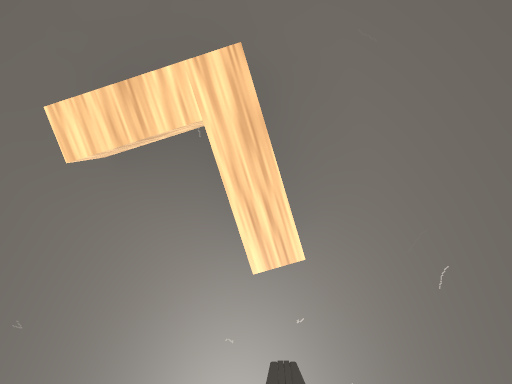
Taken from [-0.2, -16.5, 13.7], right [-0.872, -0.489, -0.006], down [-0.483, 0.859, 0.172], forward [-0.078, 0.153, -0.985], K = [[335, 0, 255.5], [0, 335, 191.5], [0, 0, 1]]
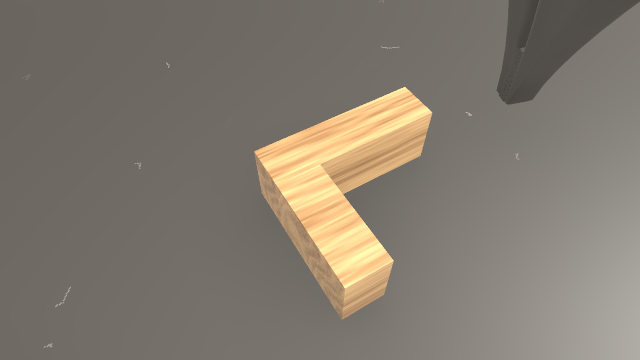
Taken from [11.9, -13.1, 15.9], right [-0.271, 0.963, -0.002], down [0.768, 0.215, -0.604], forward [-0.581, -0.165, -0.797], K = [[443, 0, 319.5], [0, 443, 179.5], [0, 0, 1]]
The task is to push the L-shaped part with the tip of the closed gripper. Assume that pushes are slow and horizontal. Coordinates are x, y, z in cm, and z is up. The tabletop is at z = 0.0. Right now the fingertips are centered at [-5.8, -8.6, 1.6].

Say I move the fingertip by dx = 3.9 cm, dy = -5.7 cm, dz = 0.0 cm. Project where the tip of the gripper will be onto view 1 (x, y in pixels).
[268, 208]

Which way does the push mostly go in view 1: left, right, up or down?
up

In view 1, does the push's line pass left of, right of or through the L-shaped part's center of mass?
Right of it

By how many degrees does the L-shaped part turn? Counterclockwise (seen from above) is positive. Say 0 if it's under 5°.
10
